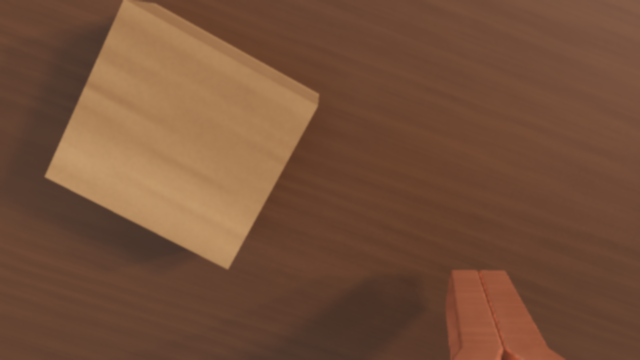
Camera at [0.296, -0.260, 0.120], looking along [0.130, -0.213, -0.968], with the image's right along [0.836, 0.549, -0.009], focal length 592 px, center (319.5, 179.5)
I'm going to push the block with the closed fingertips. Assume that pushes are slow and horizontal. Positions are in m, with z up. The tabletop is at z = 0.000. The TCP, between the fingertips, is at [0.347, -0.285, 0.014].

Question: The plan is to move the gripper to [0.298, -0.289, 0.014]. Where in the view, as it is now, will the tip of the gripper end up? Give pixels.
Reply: [247, 173]

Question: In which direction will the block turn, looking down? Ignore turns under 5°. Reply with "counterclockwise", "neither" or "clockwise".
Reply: neither
